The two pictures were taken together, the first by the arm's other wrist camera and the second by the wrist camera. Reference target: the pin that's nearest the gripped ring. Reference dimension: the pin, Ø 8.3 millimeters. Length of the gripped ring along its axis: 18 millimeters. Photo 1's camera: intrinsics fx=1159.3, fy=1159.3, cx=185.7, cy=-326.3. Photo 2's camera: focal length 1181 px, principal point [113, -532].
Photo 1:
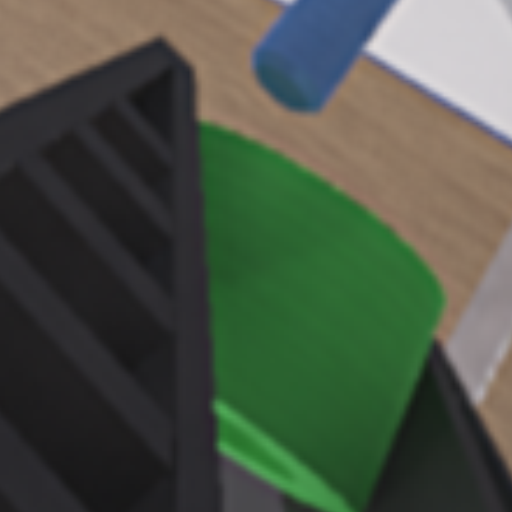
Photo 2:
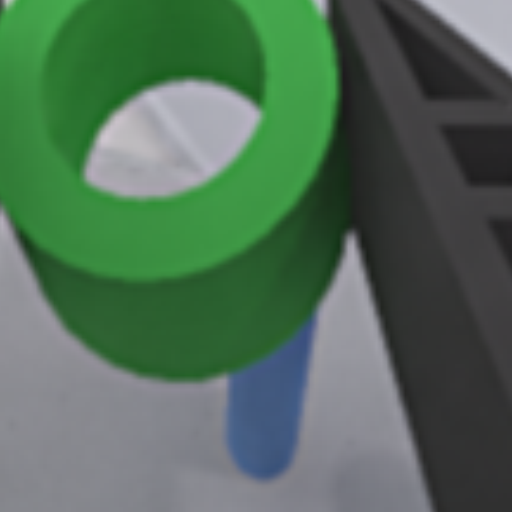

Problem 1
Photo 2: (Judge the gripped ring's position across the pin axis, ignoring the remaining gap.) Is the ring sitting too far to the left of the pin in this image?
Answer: Yes
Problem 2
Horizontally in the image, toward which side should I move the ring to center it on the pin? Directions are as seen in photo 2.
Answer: The right.
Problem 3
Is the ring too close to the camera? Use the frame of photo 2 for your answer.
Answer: No.
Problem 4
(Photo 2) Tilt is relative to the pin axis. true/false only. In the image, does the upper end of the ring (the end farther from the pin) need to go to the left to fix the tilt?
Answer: false
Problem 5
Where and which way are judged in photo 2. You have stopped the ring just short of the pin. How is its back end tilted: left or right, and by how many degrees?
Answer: Left, 9°
